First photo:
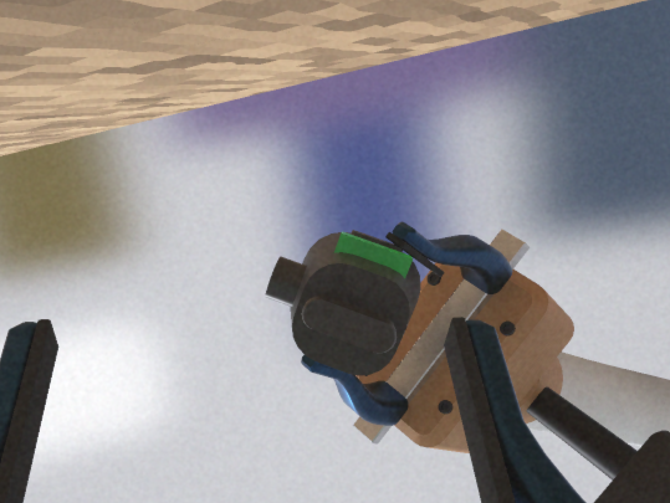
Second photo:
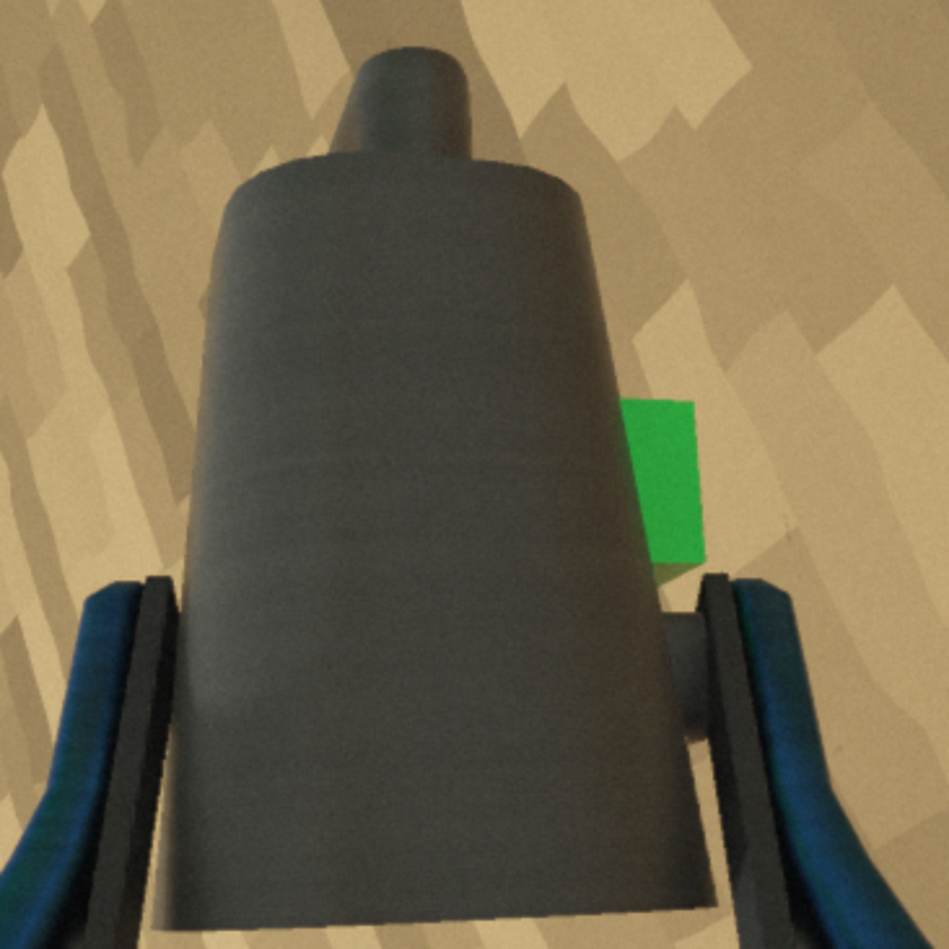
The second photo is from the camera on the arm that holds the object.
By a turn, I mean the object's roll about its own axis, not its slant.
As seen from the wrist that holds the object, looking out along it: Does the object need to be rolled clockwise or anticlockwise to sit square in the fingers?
anticlockwise
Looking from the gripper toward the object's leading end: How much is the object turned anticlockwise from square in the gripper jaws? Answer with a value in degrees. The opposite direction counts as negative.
-15
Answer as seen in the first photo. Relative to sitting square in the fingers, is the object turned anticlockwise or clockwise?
anticlockwise
